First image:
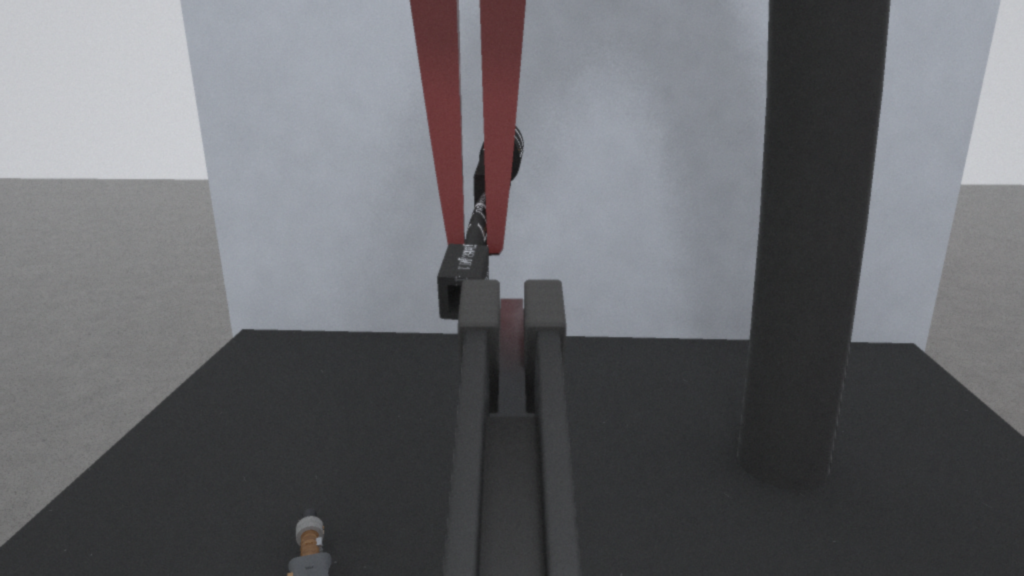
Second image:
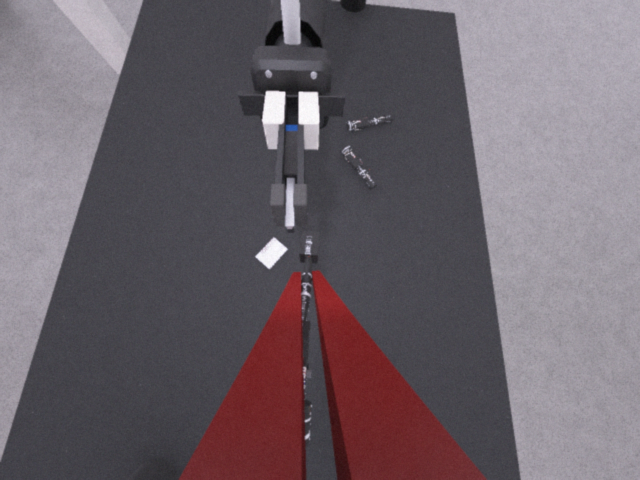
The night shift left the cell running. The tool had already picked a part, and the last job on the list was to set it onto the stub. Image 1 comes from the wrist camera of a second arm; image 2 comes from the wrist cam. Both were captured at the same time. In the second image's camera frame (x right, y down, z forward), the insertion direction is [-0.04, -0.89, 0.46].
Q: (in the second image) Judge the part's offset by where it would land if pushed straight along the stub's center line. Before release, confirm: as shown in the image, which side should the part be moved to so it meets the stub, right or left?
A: Left
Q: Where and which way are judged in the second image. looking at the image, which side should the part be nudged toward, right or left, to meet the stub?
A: left
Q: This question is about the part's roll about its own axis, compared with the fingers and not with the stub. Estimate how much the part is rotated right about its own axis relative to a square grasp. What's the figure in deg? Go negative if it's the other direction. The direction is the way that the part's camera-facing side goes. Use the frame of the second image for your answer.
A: -1
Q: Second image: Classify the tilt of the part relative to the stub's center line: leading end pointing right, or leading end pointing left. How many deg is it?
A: right, 6°
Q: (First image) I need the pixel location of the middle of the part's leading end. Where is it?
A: (459, 299)
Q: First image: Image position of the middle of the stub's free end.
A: (512, 308)
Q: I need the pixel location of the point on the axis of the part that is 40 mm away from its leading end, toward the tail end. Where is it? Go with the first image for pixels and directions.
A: (483, 217)
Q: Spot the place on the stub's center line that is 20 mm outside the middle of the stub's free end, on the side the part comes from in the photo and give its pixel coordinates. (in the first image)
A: (512, 261)
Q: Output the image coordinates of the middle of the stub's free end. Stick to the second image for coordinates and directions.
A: (290, 230)
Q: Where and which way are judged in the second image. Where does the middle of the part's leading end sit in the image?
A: (310, 236)
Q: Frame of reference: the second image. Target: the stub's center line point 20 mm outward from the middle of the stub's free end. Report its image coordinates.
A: (289, 262)
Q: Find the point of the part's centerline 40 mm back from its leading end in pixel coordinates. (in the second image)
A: (304, 306)
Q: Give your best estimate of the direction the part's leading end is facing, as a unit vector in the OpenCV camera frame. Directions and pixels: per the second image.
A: [0.06, -0.88, 0.46]
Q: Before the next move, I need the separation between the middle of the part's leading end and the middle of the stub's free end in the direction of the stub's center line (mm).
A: 3.9 mm
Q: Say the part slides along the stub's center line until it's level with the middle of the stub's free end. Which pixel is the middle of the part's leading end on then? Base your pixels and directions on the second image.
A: (310, 230)
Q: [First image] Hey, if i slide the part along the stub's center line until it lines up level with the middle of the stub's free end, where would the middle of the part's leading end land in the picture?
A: (458, 309)
